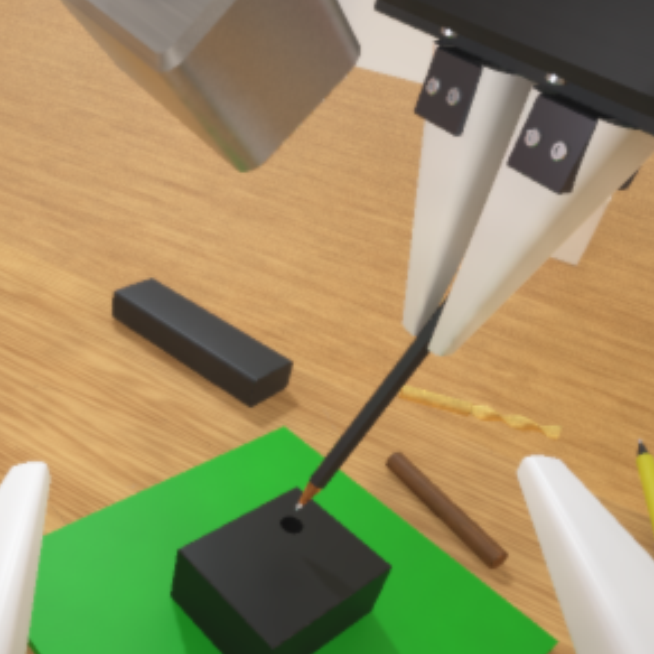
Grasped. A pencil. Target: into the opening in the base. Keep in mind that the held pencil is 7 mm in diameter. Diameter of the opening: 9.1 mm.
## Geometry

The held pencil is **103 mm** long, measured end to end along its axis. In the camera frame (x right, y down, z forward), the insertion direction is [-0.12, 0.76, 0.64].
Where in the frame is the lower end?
(296, 509)
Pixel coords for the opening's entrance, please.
(291, 524)
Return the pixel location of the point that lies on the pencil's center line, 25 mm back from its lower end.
(334, 459)
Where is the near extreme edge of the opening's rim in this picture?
(289, 532)
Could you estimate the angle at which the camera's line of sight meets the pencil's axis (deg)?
63.7
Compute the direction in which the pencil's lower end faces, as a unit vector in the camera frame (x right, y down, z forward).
[-0.48, 0.75, 0.45]
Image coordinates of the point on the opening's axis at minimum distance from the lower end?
(298, 501)
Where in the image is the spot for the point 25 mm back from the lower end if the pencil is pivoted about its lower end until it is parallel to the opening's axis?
(311, 459)
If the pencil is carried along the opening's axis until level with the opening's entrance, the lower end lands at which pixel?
(289, 532)
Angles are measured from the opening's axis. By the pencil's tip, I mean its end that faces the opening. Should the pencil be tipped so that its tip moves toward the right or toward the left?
Its tip should move toward the right.
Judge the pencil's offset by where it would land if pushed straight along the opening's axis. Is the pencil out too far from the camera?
No
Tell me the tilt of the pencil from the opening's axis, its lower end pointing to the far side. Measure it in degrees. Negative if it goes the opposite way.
-15.3
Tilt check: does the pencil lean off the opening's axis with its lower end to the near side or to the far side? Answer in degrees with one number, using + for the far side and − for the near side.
-15.3
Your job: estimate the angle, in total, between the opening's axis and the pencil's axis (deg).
23.4
